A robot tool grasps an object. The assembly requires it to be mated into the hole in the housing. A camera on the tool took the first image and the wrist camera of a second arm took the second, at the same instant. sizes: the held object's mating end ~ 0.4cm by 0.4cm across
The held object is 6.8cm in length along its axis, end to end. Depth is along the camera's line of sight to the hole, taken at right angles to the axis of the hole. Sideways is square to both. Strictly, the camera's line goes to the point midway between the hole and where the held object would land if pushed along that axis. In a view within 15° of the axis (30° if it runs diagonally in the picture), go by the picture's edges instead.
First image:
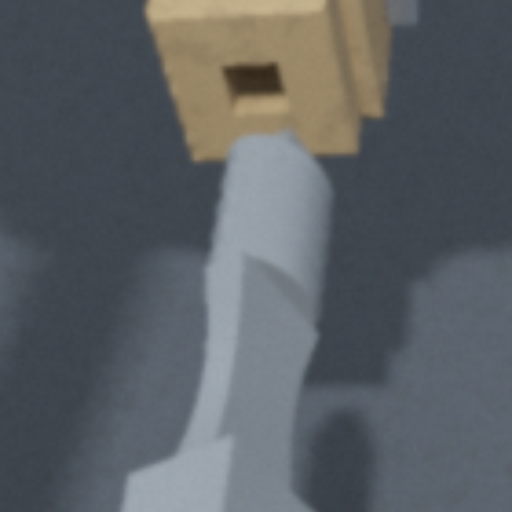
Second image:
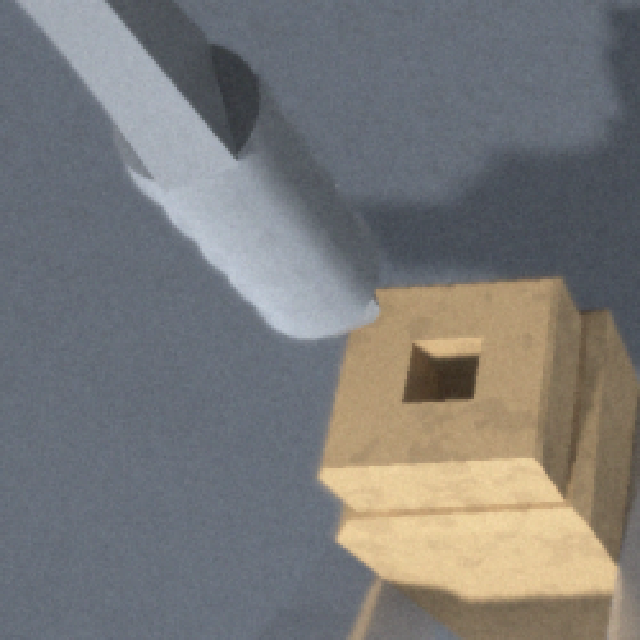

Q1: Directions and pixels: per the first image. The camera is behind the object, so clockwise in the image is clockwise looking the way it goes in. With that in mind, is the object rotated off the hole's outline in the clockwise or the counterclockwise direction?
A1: It's rotated off in the counterclockwise direction.

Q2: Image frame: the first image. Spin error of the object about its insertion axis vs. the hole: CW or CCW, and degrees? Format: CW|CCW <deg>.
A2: CCW 24
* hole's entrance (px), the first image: [255, 89]
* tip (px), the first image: [286, 143]
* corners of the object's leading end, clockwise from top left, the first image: [267, 138], [290, 127], [306, 148], [283, 158]
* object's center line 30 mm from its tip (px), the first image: [243, 435]
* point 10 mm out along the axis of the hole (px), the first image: [241, 172]
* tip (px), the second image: [352, 314]
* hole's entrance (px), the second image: [442, 369]
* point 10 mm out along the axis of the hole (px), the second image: [377, 281]
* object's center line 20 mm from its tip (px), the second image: [150, 66]
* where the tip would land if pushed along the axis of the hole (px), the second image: [396, 368]
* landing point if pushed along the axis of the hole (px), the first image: [294, 90]

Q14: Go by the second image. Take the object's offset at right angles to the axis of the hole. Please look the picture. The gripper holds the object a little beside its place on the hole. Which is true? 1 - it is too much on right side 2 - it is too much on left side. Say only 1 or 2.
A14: 2
